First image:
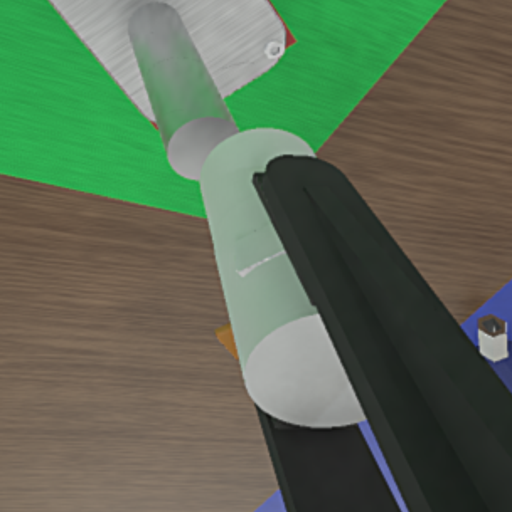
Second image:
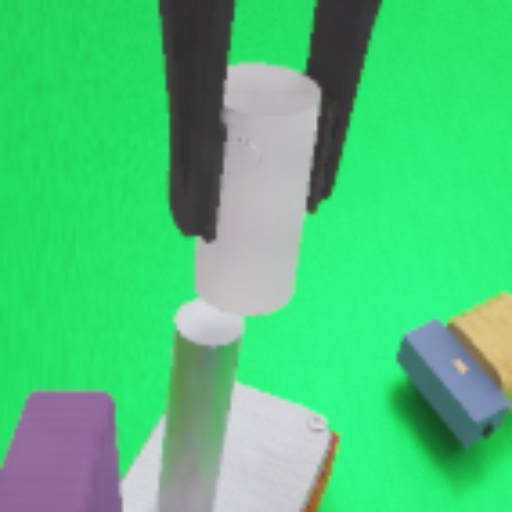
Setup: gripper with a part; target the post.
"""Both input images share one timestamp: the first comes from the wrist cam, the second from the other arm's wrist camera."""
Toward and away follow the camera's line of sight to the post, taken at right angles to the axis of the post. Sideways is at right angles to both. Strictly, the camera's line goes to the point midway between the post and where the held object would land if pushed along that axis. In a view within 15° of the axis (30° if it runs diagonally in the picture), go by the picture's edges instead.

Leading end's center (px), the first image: (258, 176)
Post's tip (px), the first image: (205, 149)
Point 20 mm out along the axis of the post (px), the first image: (232, 215)
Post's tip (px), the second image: (209, 321)
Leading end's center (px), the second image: (243, 285)
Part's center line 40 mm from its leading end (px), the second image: (262, 93)
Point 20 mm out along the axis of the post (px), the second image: (220, 244)
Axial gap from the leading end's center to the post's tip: 13.2 mm
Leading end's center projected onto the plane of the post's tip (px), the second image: (235, 335)
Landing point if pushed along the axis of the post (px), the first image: (237, 136)
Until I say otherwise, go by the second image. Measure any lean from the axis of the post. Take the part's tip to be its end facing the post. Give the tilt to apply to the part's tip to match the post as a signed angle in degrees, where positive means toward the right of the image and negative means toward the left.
-3°
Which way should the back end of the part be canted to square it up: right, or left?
It should be canted right.
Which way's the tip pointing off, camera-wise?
Toward the camera.
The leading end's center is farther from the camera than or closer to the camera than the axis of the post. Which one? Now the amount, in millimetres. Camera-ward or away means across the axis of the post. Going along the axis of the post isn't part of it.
Closer, 2.9 mm
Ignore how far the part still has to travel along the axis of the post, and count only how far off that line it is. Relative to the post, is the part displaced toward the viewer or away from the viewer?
Toward the viewer
